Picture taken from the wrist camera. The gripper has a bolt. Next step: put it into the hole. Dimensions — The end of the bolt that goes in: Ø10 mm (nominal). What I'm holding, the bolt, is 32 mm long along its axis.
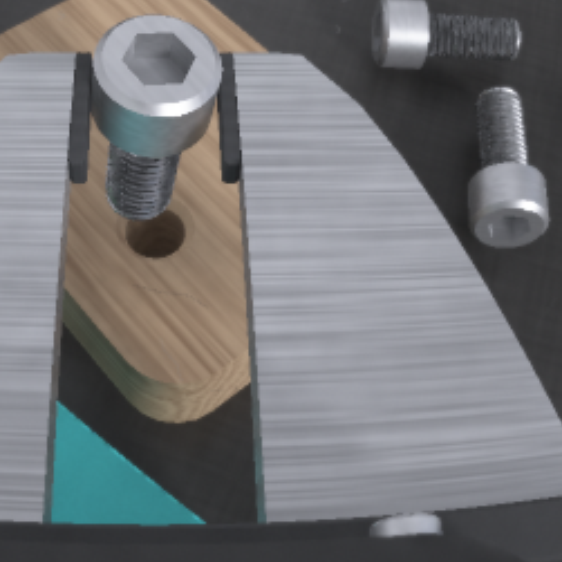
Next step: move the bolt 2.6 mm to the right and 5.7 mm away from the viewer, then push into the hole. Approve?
Not yet. Tilt the bolt's top 5 degrees to the left and 5 degrees away from the viewer, pivoting on its bottom. Then make that move, and guide it straight in.
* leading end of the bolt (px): (138,192)
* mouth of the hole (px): (155,227)
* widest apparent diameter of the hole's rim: 61 px
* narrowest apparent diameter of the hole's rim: 51 px
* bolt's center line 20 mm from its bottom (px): (150,115)
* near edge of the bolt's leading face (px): (138,221)
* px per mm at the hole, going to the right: 6.0
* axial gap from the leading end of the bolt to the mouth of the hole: 18.2 mm
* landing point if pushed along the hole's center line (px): (139,256)
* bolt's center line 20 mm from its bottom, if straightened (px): (136,104)
